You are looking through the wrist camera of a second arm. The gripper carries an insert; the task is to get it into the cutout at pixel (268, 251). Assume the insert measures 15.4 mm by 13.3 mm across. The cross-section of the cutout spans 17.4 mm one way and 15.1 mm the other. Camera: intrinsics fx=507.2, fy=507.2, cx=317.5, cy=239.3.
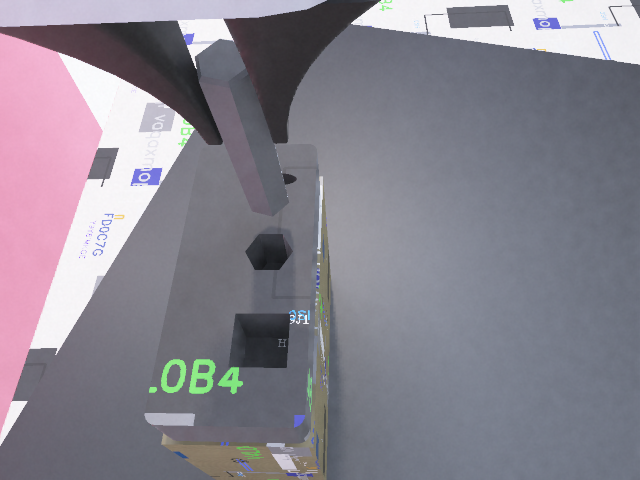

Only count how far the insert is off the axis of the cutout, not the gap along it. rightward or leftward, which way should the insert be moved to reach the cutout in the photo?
leftward
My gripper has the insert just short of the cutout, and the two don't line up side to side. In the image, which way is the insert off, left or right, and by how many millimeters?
Right, 4.5 mm
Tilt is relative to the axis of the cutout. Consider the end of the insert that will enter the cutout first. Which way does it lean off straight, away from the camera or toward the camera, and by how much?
Away from the camera, 9°
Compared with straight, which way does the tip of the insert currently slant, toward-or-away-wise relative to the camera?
Away from the camera
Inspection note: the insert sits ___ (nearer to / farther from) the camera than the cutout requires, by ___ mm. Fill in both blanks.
Farther from, 13.6 mm
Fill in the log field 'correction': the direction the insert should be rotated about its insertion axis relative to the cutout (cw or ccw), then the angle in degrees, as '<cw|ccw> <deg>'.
ccw 16
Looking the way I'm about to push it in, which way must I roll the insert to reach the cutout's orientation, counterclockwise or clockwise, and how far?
Counterclockwise, 16°.
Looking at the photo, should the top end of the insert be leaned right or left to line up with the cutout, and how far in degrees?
Right, 3°
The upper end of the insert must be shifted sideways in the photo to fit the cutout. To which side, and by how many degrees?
Right, 3°
